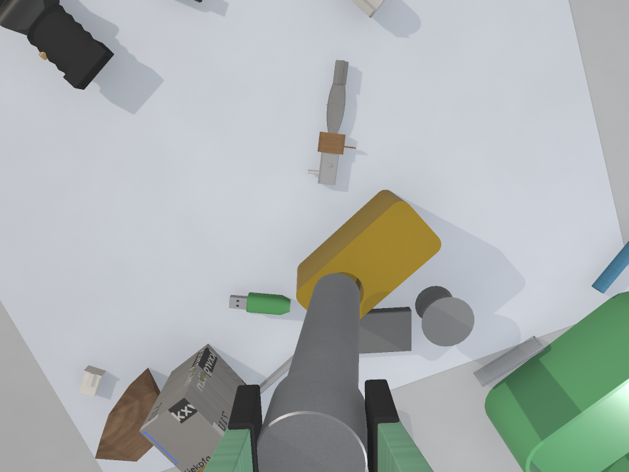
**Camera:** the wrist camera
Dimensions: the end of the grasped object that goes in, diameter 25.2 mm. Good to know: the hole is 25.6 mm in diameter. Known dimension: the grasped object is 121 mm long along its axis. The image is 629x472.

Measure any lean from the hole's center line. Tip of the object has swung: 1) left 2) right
2

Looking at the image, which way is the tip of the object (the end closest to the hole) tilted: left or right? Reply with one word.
right

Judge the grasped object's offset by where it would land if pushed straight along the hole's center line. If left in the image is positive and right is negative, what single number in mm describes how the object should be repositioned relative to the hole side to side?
-3 mm

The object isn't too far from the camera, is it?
No, it isn't.
